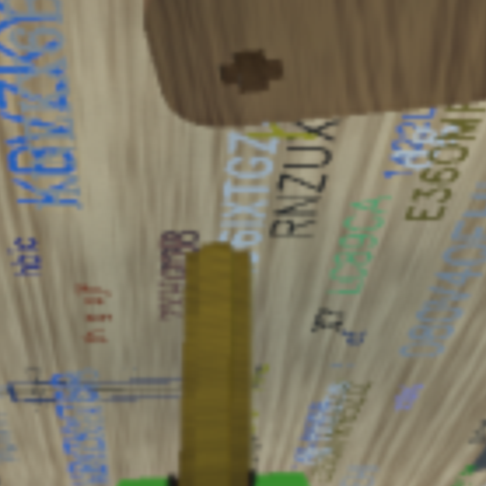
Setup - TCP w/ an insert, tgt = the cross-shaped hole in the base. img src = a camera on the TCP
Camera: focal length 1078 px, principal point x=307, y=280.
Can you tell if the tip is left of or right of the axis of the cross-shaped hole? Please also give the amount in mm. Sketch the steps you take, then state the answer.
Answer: Tip at x=219, y=257, cross-shaped hole at x=251, y=72
Gap along the axis ≈ 25.5 mm
Pushed straight in, it lands at x=212, y=100
Its miss has a component of 40.1 px left
Scale that way ≈ 7.32 px/mm
Offset = 40.1 / 7.32 = 5.5 mm
So: left, 5.5 mm

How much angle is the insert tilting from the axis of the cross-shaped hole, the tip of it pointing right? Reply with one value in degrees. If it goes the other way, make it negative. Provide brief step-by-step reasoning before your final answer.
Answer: Tip at x=219, y=257
20 mm back along its center line: x=217, y=404
If it were straight, that would be at x=225, y=402
The difference has a component of 8.5 px left
At about 8.47 px/mm, that's 8.5 / 8.47 = 1.0 mm
Its tail end leans asin(1.0 / 20) = 3° that way, so its tip points right
So: 3

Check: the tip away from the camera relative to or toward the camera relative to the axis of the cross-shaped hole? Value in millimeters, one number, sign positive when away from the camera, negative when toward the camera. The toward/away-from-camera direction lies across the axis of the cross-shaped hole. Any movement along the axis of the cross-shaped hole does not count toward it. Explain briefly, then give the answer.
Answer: Tip at x=219, y=257, cross-shaped hole at x=251, y=72
Gap along the axis ≈ 25.5 mm
Pushed straight in, it lands at x=212, y=100
Its miss has a component of 26.8 px away from the camera
Scale that way ≈ 4.76 px/mm
Offset = 26.8 / 4.76 = 5.6 mm
So: 5.6

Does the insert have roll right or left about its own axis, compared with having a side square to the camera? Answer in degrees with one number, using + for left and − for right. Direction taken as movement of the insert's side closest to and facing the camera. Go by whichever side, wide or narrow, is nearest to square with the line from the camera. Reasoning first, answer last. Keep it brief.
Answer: Across its tip, its midline runs from x=187, y=259 to x=251, y=256
Square to the camera, that would run from x=187, y=257 to x=251, y=258
So it's rolled about 7° left
So: 7
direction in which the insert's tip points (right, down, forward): [-0.03, -0.88, 0.47]
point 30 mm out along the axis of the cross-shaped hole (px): x=264, y=263
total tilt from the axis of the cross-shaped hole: 3 deg
